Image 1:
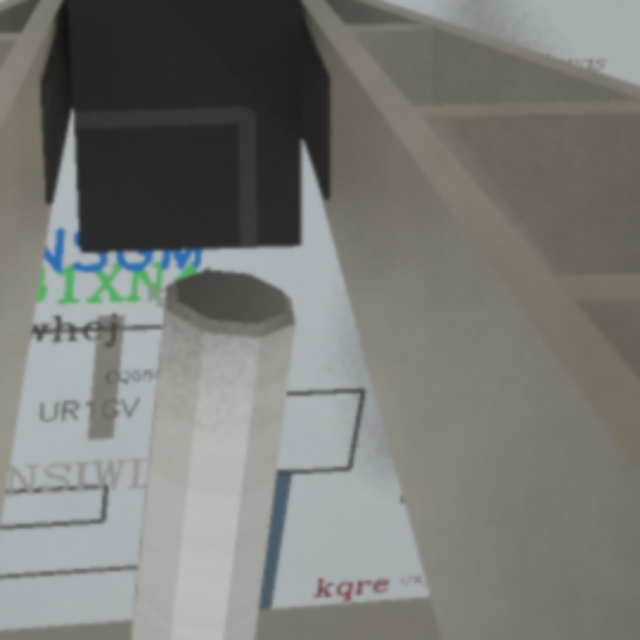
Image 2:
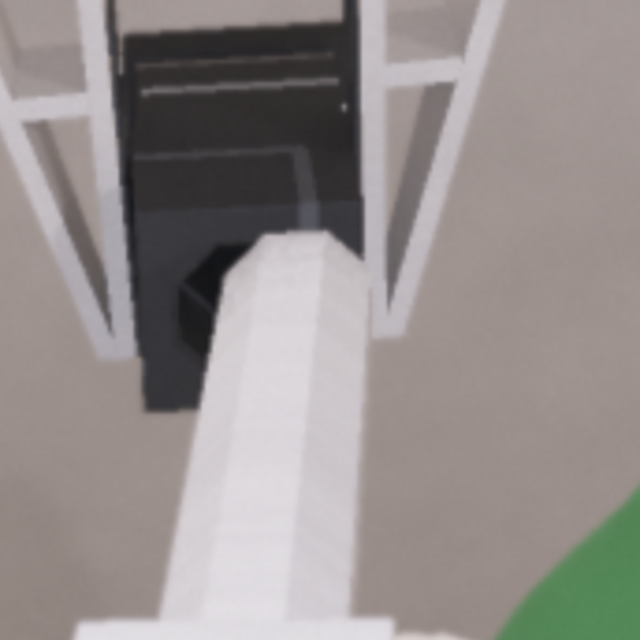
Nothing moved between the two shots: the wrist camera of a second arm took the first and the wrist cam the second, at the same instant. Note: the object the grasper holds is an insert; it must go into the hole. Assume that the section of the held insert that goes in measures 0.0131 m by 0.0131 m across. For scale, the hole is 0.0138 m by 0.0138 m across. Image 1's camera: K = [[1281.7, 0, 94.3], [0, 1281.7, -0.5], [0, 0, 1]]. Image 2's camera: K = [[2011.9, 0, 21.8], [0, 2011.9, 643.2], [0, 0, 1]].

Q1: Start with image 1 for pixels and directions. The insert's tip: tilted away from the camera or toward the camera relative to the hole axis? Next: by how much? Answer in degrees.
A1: 0°
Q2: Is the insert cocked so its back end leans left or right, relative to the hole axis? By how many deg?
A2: left, 7°
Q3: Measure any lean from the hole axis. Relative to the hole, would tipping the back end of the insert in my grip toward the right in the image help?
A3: Yes
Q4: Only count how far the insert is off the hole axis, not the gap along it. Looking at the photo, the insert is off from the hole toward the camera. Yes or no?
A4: Yes
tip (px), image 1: [230, 295]
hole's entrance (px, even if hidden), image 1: [183, 208]
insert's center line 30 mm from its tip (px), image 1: [201, 546]
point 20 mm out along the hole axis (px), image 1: [187, 378]
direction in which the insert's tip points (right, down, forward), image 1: [0.08, -0.97, -0.24]
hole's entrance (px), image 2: [250, 312]
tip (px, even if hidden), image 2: [299, 294]
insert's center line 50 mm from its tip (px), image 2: [261, 601]
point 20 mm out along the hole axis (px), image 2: [259, 412]
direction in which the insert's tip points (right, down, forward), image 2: [0.17, -0.59, 0.79]
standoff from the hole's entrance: 7.5 mm
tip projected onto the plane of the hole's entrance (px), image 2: [295, 259]
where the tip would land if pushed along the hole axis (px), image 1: [229, 227]
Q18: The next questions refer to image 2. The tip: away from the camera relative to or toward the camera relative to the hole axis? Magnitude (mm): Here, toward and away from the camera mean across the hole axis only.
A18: toward, 4.9 mm
